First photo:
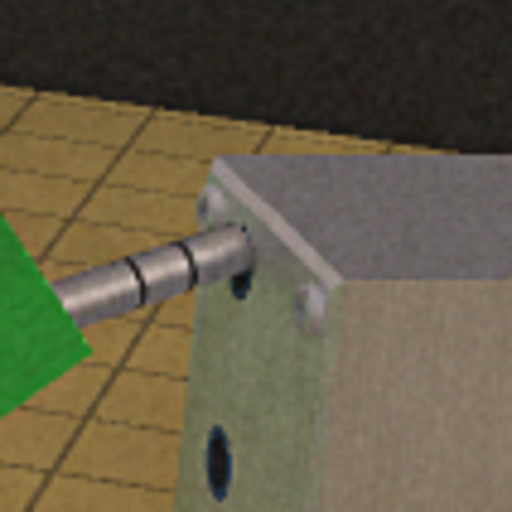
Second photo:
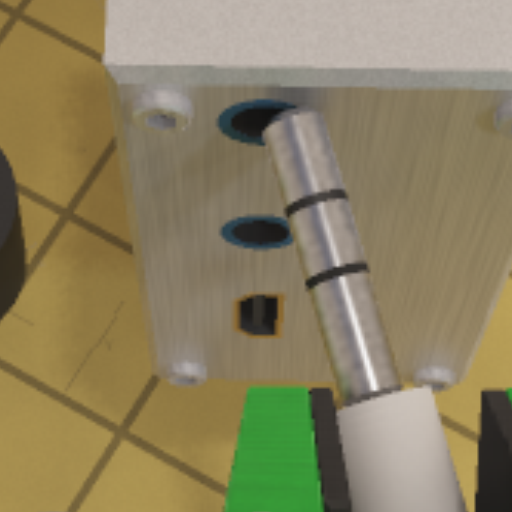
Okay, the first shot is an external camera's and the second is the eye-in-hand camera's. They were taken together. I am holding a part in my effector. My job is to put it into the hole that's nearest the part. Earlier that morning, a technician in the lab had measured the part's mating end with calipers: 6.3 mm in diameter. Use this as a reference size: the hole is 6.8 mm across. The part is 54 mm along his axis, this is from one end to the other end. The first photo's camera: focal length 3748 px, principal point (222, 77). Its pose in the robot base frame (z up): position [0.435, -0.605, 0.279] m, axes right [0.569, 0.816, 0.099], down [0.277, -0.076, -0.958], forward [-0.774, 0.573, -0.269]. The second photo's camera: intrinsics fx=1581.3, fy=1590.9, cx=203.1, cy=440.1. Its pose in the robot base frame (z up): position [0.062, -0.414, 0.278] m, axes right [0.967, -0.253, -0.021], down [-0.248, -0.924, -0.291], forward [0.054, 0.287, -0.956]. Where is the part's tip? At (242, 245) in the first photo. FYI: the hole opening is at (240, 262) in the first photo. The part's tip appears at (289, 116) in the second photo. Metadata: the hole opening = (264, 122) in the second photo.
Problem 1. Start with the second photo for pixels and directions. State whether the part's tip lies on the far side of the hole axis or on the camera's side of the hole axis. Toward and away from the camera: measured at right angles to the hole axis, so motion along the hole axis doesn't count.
Camera's side
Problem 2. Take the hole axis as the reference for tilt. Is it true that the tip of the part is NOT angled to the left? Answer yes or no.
no
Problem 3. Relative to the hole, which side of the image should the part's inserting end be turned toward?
Right
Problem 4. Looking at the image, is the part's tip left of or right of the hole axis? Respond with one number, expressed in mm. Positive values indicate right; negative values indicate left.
3
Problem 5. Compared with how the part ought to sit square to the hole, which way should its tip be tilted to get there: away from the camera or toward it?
Away from the camera
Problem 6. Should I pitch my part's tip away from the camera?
Yes.
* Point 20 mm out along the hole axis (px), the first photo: (85, 264)
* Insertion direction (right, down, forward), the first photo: [0.94, 0.00, 0.33]
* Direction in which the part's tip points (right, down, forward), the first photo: [0.81, -0.25, 0.53]
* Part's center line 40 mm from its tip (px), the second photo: (404, 503)
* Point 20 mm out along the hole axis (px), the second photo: (260, 306)
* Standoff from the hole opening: 1 mm
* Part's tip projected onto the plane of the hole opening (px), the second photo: (289, 108)
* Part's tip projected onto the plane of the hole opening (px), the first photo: (249, 245)
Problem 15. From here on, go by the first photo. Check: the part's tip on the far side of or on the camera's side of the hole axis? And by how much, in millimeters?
Camera's side, 3 mm
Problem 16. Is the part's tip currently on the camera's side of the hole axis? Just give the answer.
Yes
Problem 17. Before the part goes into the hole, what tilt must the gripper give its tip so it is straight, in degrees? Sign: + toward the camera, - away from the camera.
+13°
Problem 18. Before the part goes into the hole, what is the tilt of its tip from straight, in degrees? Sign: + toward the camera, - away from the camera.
-13°
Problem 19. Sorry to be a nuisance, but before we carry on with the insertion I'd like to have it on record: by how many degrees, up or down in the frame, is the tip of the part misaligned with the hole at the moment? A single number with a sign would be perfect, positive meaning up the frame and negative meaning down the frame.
+15°
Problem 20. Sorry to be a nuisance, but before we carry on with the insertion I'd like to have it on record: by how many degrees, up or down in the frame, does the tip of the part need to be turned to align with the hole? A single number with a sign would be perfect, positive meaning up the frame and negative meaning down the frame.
-15°
